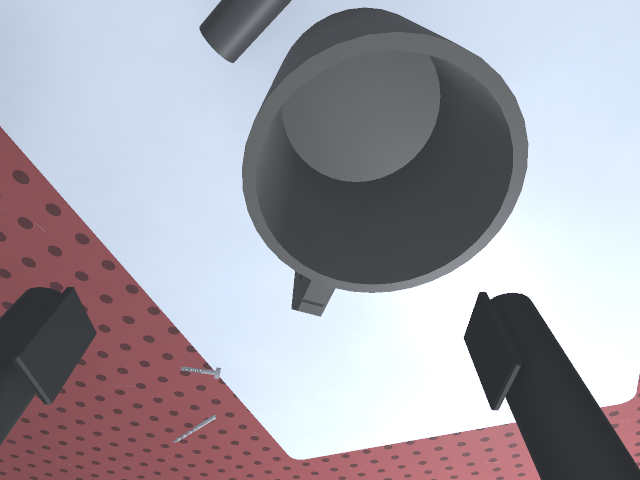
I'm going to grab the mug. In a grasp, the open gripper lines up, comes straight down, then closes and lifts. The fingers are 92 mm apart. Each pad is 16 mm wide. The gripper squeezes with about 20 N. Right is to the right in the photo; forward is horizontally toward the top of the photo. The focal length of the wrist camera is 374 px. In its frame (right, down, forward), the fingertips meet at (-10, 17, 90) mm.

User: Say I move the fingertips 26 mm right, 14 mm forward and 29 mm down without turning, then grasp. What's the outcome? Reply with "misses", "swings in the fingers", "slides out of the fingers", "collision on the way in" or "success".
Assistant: success

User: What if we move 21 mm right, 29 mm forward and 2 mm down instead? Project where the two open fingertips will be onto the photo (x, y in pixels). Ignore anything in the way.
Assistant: (147, 201) and (605, 206)

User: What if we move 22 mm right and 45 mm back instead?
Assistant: (209, 414) and (507, 418)

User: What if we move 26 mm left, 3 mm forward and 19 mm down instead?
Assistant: (26, 252) and (357, 256)
